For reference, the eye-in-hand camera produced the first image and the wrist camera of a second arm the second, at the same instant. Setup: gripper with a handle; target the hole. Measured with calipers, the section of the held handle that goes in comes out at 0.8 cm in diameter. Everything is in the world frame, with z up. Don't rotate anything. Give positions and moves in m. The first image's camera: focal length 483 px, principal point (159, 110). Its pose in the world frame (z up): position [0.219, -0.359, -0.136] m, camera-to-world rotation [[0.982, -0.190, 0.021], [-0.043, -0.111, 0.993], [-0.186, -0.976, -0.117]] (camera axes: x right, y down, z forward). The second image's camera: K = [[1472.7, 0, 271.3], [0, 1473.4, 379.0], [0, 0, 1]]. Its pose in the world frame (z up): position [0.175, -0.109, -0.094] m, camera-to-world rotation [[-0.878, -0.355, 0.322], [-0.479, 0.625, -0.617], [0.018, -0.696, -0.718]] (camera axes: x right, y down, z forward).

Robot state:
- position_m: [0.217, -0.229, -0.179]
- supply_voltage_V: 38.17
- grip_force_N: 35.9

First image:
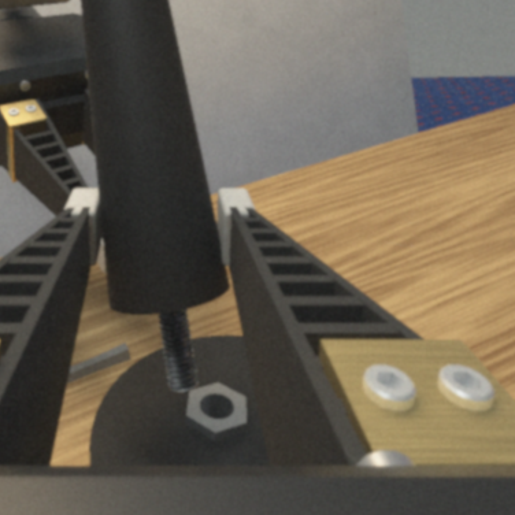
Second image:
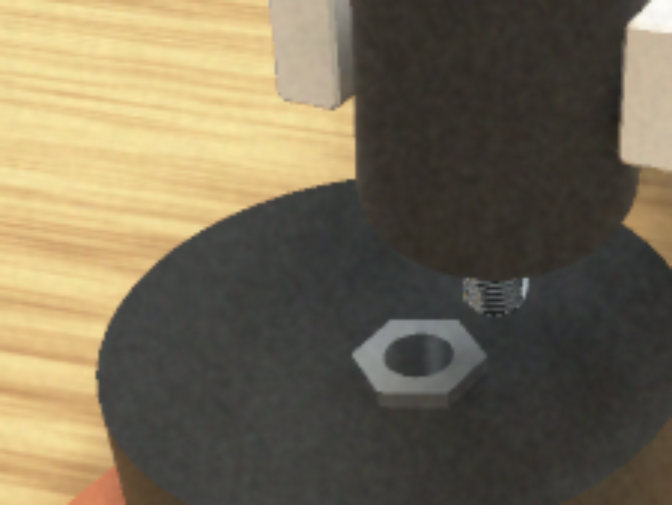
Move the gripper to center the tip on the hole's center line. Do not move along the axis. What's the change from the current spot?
[0.009, 0.004, -0.002]
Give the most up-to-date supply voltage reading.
38.17 V
